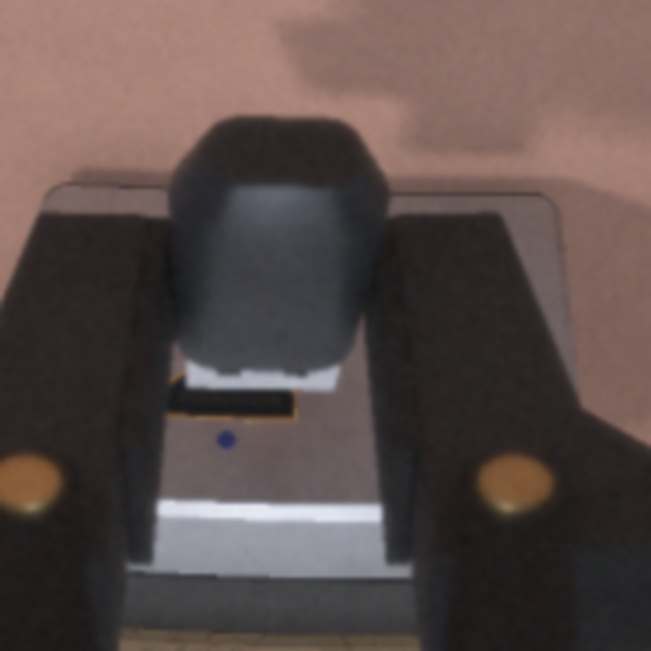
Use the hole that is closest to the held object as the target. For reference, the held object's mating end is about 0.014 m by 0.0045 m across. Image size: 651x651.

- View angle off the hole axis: 23°
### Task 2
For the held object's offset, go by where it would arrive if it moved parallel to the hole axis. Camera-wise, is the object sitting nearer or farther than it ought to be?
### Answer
nearer
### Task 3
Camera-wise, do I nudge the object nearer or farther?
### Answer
farther
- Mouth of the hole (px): (228,396)
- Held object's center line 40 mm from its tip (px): (282,164)
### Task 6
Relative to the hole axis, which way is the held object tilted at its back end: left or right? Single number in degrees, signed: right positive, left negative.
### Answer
2
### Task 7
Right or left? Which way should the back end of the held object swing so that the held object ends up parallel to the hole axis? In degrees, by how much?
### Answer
Left, 2°
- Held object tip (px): (260,368)
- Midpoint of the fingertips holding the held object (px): (269,275)
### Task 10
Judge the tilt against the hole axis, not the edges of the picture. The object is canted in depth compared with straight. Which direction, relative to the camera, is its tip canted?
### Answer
Away from the camera
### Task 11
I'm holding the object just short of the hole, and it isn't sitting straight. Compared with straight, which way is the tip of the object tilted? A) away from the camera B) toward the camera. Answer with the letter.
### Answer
A
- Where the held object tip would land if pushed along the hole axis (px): (261,435)
